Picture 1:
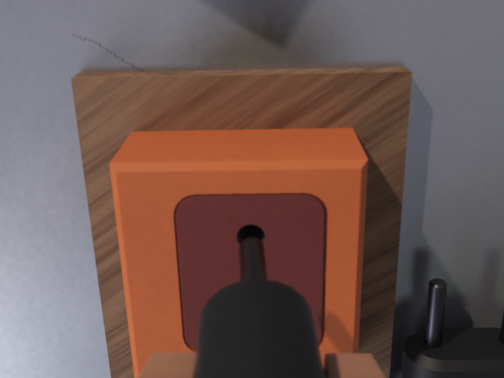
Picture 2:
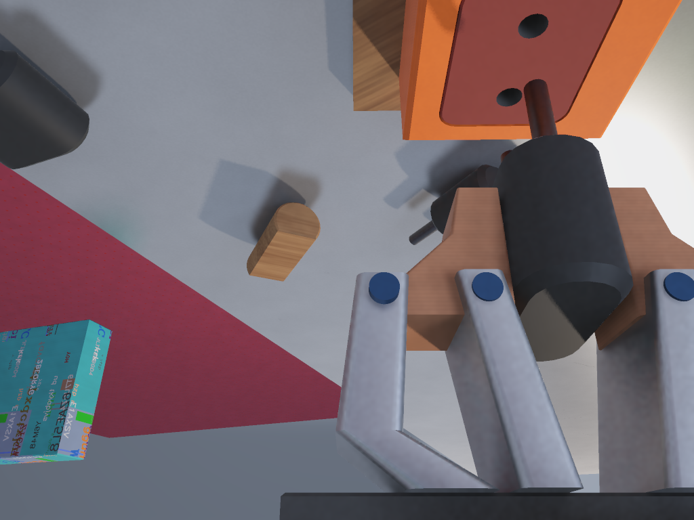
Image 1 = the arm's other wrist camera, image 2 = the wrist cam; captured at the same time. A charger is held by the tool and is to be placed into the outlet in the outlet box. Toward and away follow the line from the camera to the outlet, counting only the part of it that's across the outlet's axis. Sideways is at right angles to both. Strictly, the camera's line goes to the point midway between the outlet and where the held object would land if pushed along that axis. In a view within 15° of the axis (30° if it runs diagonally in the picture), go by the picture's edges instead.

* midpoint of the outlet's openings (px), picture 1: x=251, y=278
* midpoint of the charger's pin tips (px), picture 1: x=251, y=290
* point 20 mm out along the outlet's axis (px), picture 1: x=249, y=337
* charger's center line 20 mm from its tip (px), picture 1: x=256, y=367
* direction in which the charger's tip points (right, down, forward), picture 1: [-0.04, -0.44, 0.90]
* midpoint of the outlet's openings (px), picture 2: x=520, y=64
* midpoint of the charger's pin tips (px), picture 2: x=521, y=123
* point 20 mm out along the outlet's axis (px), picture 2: x=535, y=137
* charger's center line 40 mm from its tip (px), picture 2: x=549, y=290
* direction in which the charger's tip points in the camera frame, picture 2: [0.06, -0.84, 0.54]
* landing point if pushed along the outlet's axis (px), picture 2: x=513, y=81
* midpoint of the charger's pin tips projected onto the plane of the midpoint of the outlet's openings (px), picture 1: x=253, y=258
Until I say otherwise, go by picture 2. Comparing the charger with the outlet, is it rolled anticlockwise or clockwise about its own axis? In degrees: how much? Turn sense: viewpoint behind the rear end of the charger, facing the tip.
clockwise, 1°
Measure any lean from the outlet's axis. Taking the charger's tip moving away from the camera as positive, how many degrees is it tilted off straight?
5°
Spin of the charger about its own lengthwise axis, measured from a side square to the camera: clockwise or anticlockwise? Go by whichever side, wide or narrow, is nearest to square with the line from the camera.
clockwise
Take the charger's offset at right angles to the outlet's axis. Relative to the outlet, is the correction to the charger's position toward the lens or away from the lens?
Toward the lens
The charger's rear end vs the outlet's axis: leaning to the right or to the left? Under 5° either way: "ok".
ok
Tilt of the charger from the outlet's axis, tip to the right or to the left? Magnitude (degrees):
right, 1°
